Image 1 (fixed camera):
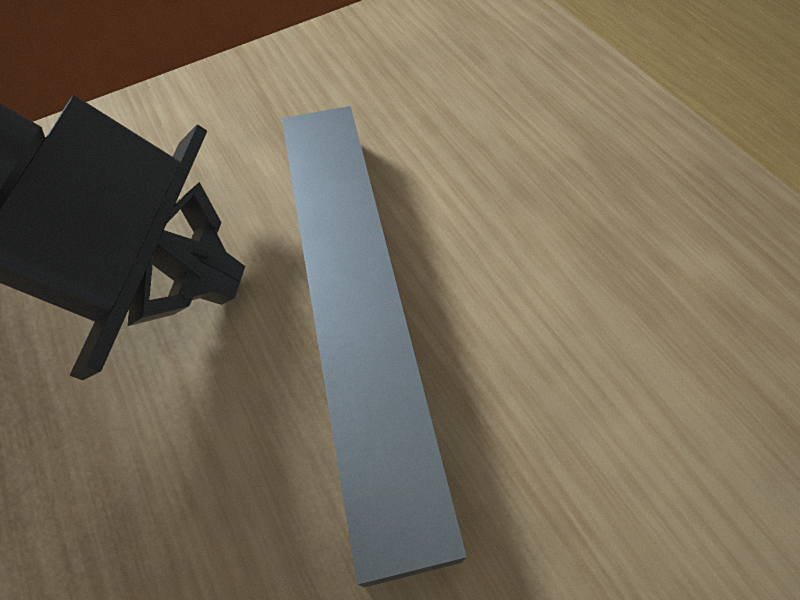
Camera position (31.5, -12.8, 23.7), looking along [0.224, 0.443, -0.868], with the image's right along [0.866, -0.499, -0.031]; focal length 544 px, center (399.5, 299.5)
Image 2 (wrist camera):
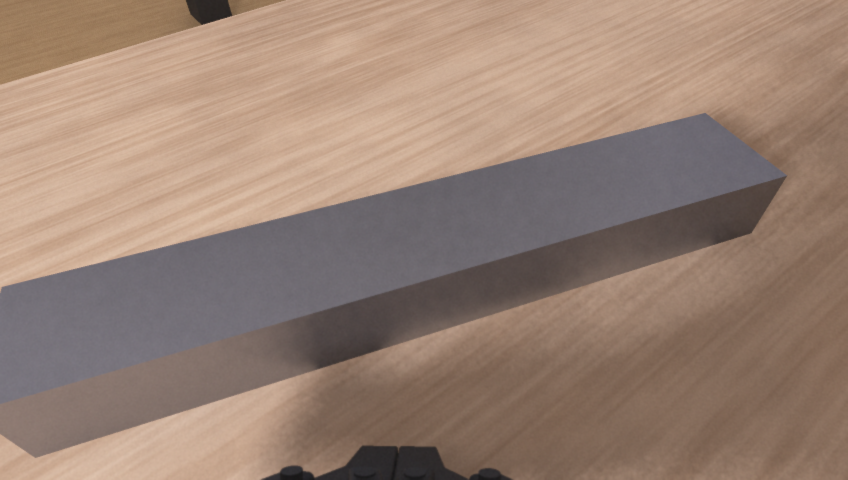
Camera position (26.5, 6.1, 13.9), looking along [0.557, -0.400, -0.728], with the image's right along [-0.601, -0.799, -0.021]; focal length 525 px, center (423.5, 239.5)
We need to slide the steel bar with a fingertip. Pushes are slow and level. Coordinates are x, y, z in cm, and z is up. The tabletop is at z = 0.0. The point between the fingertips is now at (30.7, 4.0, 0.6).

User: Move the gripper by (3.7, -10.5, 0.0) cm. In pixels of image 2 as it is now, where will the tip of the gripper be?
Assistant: (576, 211)

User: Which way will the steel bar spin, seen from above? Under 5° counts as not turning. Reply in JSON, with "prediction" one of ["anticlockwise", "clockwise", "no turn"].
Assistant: {"prediction": "anticlockwise"}
